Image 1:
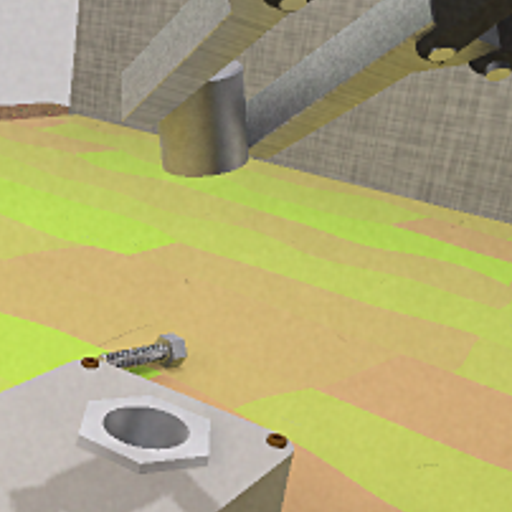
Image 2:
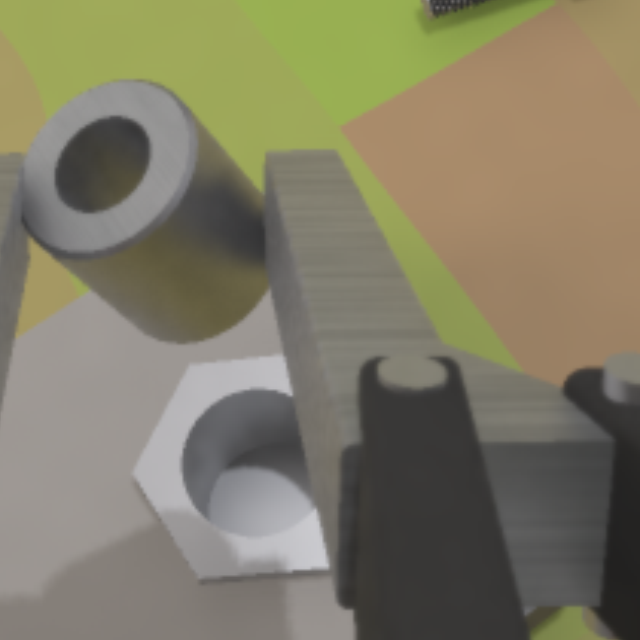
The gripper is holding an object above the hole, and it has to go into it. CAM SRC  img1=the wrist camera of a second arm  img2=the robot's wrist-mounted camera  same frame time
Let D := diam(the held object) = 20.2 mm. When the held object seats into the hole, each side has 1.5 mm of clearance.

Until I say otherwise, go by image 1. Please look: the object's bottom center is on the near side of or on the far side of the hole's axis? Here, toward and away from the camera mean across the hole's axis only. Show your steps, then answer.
Image 1: bottom at (204, 162), hole at (146, 426)
Image 2: bottom at (195, 256), hole at (255, 460)
Let g be the gap along the axis, d the offset away from image 1's camera, and s the offset to the right in image 1
s ≈ 5.1 mm
In image 1 it looks 63.6 mm out along the axis: 0.88 g + 0.47 d - 0.01 s = 63.6
In image 2 it looks 2.6 mm across the axis (right is positive): 0.75 d + 0.66 s = 2.6
Solving: g = 72.9 mm, d = -1.0 mm
=> near side

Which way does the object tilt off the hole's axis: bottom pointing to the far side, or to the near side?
far side

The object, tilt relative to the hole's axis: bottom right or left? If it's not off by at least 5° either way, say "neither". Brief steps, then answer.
Bottom at (204, 162)
10 mm back along its center line: (201, 121)
If it were straight, that would be at (211, 119)
The difference has a component of 9.1 px left
At about 4.35 px/mm, that's 9.1 / 4.35 = 2.1 mm
Its upper end leans asin(2.1 / 10) = 12° that way, so its bottom points right
=> right
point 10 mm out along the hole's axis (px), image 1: (150, 393)
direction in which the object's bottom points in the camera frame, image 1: [0.15, 0.89, 0.44]
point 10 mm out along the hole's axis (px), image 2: (245, 437)
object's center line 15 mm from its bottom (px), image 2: (134, 195)
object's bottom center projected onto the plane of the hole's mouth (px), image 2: (282, 480)
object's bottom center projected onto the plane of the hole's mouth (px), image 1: (164, 431)
